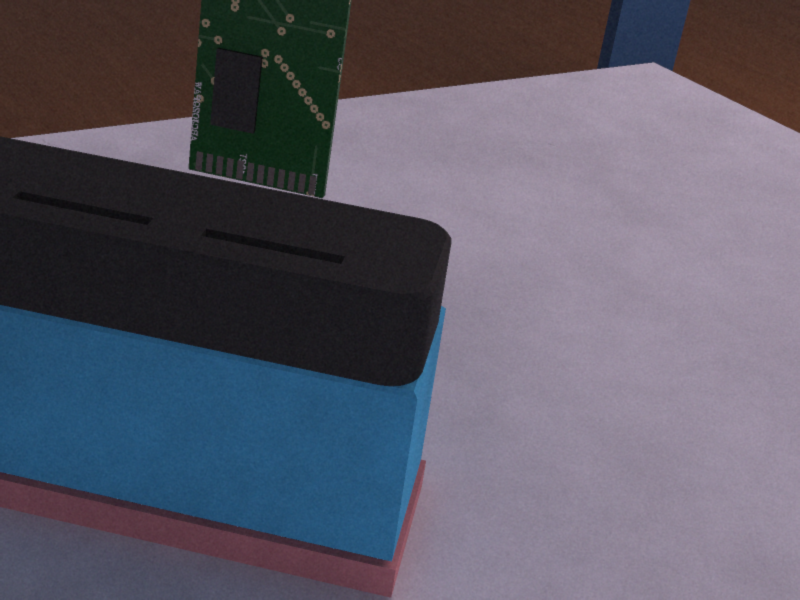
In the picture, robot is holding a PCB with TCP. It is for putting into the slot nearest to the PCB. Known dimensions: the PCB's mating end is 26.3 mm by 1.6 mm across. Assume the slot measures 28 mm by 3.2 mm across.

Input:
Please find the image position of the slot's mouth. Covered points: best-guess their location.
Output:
(272, 246)
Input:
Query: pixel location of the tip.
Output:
(256, 183)
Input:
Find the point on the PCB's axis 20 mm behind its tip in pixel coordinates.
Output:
(267, 79)
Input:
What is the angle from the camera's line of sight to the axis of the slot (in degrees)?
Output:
62
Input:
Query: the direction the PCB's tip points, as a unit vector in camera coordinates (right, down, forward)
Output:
[-0.15, 0.89, 0.43]
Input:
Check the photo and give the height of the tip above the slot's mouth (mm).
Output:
12
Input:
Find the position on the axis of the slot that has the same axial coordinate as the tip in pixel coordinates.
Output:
(276, 187)
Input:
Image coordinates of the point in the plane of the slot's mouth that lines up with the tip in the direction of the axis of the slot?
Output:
(252, 241)
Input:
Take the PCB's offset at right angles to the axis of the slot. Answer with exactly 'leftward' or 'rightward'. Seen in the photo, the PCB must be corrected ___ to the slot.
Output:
rightward
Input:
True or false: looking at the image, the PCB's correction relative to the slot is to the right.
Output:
True
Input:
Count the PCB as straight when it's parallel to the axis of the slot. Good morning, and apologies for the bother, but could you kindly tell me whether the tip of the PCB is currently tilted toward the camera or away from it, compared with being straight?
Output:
Toward
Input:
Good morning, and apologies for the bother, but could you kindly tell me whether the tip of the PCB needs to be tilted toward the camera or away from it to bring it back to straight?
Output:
Away
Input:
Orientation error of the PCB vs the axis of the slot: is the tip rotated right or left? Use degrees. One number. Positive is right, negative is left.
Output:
-2
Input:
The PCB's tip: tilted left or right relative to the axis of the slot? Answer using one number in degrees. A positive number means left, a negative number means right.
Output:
2
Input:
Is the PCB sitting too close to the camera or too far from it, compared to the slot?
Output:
Too far
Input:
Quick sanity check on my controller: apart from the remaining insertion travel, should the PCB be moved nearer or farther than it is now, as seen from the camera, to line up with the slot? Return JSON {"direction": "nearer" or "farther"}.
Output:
{"direction": "nearer"}
